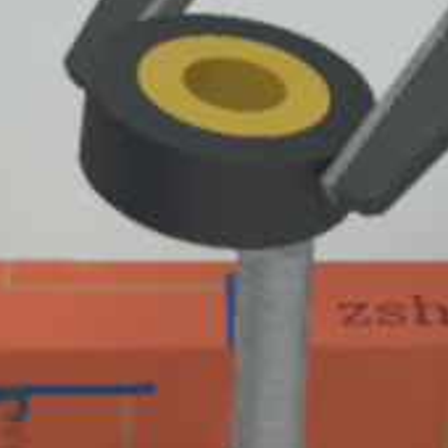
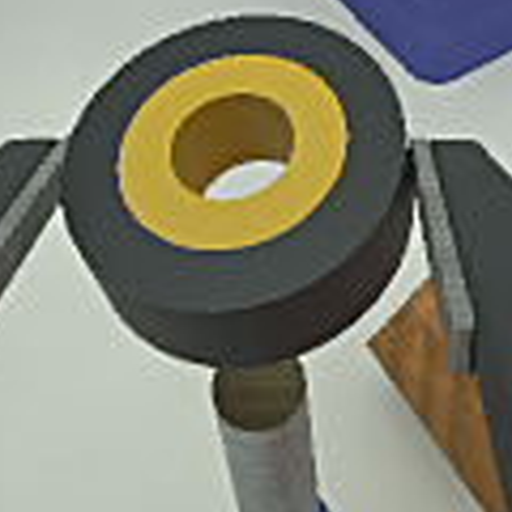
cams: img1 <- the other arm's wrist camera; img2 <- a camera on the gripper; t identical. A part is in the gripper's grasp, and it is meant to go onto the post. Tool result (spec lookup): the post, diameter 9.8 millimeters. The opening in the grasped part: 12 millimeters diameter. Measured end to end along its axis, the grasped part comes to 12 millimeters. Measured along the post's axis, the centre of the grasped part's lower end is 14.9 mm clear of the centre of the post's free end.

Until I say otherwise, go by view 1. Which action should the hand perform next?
Tilt the part's back end 7° left, pivoting on its bottom. Move the part 7.0 mm right and 8.0 mm away from the camera. Then slide it straight on.
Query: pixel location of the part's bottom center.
(220, 171)
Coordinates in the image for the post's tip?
(276, 236)
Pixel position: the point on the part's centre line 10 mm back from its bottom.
(232, 98)
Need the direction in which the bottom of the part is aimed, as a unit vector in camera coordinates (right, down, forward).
[-0.23, 0.80, 0.55]
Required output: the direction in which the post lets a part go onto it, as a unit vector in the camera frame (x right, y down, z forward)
[-0.11, 0.81, 0.58]
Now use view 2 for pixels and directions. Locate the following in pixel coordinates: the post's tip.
(258, 384)
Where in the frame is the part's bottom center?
(254, 210)
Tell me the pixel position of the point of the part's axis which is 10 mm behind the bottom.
(236, 155)
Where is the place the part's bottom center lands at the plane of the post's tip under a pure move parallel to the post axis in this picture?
(266, 291)
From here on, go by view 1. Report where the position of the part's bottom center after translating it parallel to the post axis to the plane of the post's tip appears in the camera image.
(218, 273)
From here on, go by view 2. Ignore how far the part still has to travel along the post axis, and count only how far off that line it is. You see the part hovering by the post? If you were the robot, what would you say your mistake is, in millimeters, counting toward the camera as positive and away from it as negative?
-10.4 mm
